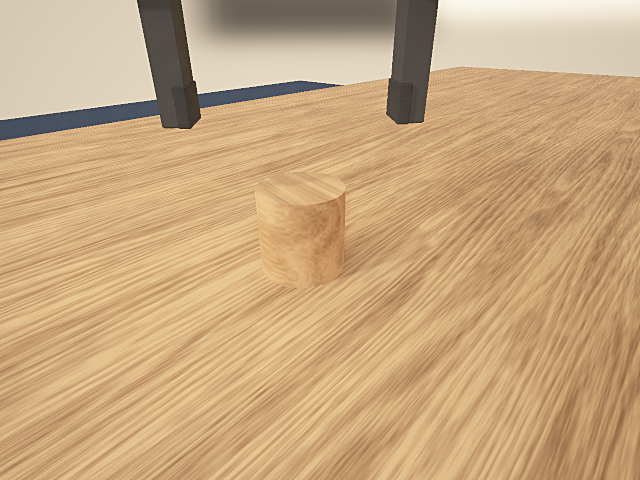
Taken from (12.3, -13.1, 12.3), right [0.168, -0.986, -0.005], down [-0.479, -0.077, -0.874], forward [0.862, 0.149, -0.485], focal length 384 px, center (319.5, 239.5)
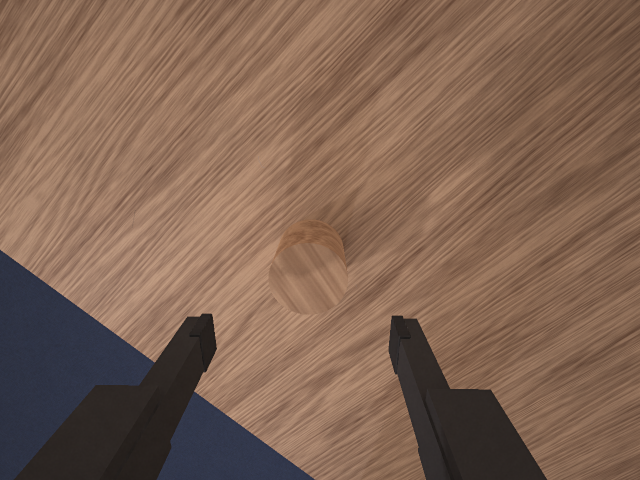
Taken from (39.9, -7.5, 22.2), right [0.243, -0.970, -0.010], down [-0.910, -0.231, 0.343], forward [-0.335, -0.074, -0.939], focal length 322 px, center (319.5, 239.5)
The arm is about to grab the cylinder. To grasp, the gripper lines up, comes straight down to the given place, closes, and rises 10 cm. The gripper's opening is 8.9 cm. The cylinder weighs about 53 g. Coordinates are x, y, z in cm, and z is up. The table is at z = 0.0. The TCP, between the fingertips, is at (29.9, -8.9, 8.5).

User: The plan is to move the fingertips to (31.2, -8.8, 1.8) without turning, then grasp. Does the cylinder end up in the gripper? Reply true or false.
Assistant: true

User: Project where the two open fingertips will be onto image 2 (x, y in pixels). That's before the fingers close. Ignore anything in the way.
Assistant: (247, 257) and (376, 258)

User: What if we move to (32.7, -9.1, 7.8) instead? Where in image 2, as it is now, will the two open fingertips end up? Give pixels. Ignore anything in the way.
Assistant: (229, 279) and (407, 281)

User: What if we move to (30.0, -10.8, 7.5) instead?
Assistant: (255, 327) and (420, 329)

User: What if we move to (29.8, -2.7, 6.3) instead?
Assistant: (117, 286) and (275, 288)

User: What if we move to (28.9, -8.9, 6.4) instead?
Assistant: (224, 324) and (377, 325)
